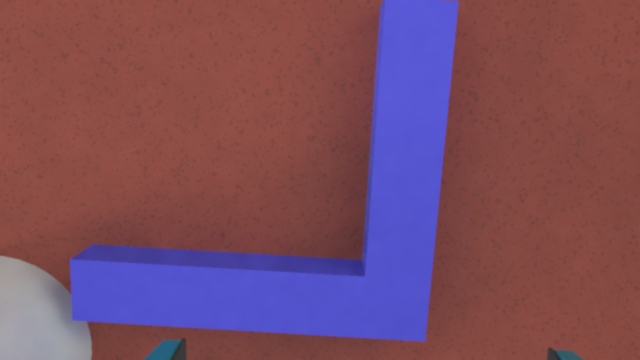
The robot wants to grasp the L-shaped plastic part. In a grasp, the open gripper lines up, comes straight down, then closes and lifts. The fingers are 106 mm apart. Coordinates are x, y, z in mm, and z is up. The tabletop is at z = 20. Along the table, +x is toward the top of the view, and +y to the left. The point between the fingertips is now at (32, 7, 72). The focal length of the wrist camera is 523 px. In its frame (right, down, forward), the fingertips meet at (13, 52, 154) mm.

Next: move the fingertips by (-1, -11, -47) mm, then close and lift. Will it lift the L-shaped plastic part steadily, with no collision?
No

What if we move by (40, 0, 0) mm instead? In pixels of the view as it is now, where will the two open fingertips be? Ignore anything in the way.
(180, 221) and (557, 229)
